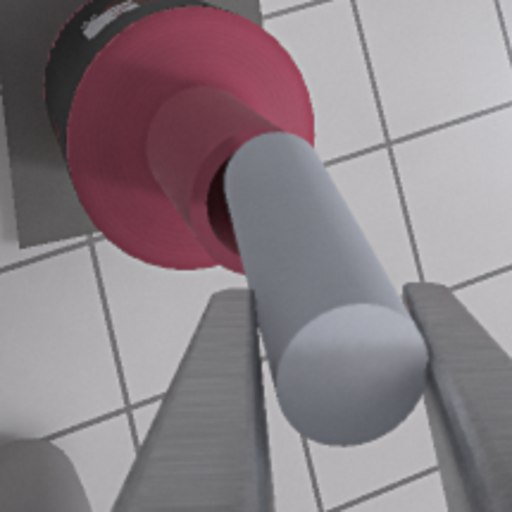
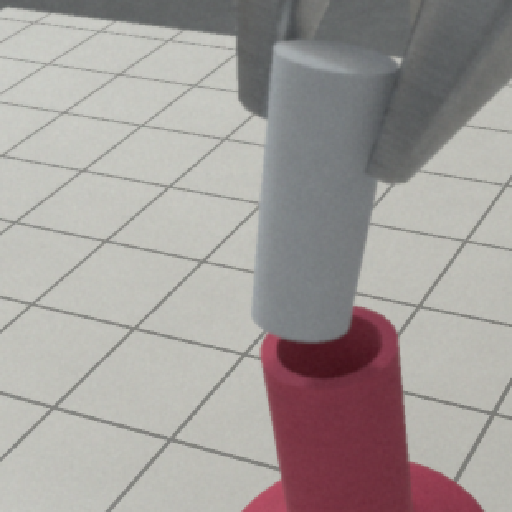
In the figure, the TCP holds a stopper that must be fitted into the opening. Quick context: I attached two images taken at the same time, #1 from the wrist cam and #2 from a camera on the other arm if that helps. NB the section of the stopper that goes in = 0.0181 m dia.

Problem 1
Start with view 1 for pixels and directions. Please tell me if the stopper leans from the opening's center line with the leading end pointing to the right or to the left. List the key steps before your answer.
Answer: Leading end at (274, 179)
30 mm back along its center line: (321, 297)
If it were straight, that would be at (337, 235)
The difference has a component of 13.4 px to the left
At about 7.03 px/mm, that's 13.4 / 7.03 = 1.9 mm
Its rear end leans asin(1.9 / 30) = 4° that way, so its leading end points to the right
=> Right
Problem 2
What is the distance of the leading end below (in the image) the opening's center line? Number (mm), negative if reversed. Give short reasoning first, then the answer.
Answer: Leading end at (274, 179), opening at (259, 201)
Gap along the axis ≈ 9.5 mm
Pushed straight in, it lands at (258, 165)
Its miss has a component of 36.1 px toward the top of the picture
Scale that way ≈ 6.04 px/mm
Offset = 36.1 / 6.04 = 6.0 mm
=> -6.0
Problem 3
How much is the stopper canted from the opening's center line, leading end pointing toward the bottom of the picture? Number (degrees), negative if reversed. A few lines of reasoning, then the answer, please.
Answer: Leading end at (274, 179)
30 mm back along its center line: (321, 297)
If it were straight, that would be at (337, 235)
The difference has a component of 64.9 px toward the bottom of the picture
At about 7.8 px/mm, that's 64.9 / 7.8 = 8.3 mm
Its rear end leans asin(8.3 / 30) = 16° that way, so its leading end points toward the top of the picture
=> -16
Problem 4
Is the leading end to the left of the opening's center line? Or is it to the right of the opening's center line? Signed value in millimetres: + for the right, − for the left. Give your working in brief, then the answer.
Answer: Leading end at (274, 179), opening at (259, 201)
Gap along the axis ≈ 9.5 mm
Pushed straight in, it lands at (258, 165)
Its miss has a component of 0.4 px to the left
Scale that way ≈ 5.58 px/mm
Offset = 0.4 / 5.58 = 0.1 mm
=> -0.1
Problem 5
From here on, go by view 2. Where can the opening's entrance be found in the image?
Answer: (329, 344)
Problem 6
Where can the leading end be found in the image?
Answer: (300, 318)
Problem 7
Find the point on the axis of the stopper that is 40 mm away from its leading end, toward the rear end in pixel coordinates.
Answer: (332, 85)
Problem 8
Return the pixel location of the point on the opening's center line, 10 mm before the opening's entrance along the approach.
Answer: (323, 298)
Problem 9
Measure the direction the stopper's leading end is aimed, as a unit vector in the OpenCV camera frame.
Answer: [-0.17, 0.90, 0.40]
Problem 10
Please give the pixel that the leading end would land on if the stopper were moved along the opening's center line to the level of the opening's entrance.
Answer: (306, 362)
